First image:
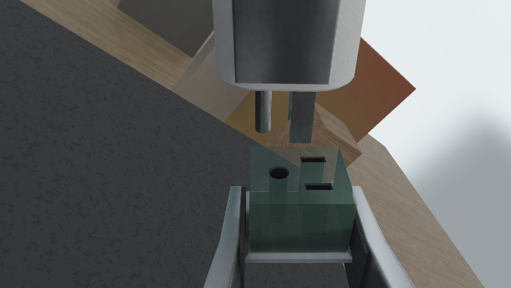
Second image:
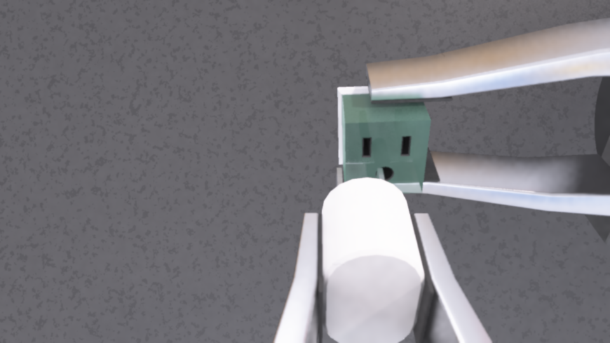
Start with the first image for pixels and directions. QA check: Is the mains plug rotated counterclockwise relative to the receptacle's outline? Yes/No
No
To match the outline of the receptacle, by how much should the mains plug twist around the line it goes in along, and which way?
Anticlockwise, 2°.
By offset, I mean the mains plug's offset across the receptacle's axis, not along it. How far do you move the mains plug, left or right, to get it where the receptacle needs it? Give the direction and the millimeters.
5.8 mm right
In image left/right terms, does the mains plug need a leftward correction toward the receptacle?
No
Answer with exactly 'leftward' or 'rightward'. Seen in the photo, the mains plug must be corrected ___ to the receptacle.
rightward
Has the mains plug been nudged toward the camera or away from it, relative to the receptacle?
Away from it
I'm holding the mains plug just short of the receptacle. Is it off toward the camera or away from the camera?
It's off away from the camera.
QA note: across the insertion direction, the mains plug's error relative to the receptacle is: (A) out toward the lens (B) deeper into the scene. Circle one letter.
B
